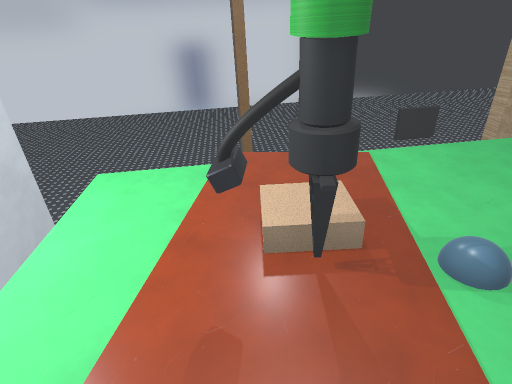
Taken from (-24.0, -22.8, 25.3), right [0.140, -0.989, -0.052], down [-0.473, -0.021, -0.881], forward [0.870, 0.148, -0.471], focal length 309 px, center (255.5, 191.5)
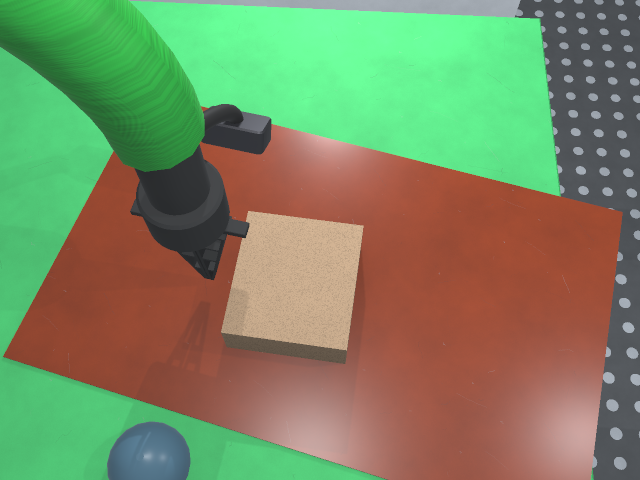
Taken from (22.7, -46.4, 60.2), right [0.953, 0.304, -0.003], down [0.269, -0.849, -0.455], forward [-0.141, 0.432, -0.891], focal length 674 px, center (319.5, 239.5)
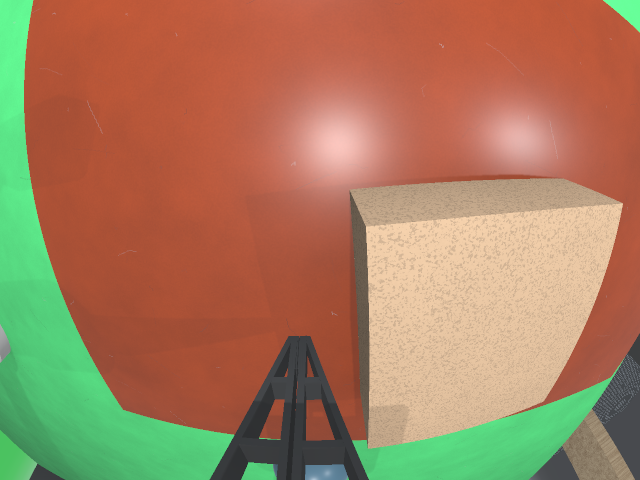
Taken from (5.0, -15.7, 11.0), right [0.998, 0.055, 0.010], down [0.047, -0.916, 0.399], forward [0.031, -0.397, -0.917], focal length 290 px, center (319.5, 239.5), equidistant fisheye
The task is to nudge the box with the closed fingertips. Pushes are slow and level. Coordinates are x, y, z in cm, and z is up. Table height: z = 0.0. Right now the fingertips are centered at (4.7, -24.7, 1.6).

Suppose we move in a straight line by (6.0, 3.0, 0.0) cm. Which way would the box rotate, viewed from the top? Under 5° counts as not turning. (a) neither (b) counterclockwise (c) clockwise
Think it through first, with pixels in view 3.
The push goes from (299, 342) to (446, 289).
In view 3, it goes mostly right.
The center of mass is at (480, 325). Projected to the push's height, it's at (475, 319).
The push's line passes above the center of mass.
Pushing right, above the center of mass, turns it clockwise.
Answer: c
